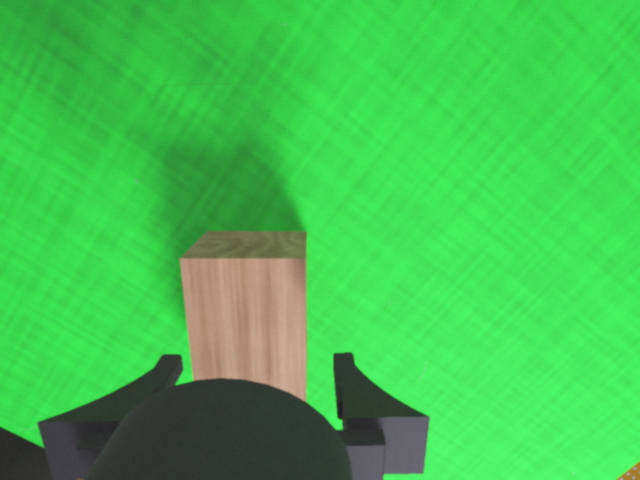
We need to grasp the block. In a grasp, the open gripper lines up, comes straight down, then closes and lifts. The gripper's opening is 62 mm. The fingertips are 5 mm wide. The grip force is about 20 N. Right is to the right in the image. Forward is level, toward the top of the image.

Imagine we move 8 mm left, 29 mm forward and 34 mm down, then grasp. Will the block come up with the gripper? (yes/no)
yes

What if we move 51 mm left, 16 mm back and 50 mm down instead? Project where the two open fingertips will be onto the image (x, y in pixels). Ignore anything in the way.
[124, 331] and [236, 330]

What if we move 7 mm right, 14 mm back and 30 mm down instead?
[221, 349] and [343, 348]

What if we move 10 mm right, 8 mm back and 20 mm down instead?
[221, 349] and [352, 348]

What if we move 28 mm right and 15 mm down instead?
[256, 341] and [392, 339]

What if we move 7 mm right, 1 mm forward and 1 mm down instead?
[200, 356] and [349, 355]

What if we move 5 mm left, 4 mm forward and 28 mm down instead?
[192, 319] and [320, 318]

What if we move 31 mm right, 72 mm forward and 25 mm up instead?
[234, 201] and [445, 200]

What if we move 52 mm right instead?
[308, 360] and [456, 359]
